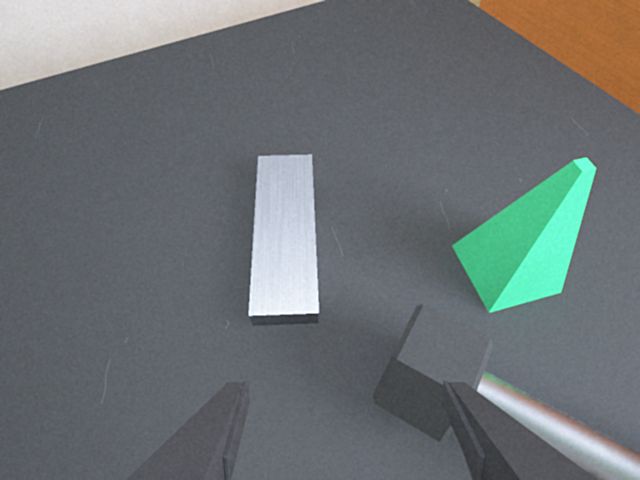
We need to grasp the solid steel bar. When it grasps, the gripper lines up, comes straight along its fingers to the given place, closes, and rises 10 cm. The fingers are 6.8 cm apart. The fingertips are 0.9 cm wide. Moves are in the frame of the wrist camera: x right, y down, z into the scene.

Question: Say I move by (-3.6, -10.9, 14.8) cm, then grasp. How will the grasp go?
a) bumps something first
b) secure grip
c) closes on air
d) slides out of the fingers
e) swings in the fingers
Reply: c

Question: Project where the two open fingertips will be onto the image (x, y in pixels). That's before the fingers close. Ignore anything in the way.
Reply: (235, 162) and (330, 162)

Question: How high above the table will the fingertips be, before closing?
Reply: 4.8 cm

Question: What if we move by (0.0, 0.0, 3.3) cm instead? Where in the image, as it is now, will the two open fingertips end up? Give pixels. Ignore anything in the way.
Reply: (263, 363) and (420, 362)

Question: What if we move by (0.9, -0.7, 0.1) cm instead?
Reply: (274, 371) and (465, 370)

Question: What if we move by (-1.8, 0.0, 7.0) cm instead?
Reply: (238, 341) and (367, 341)
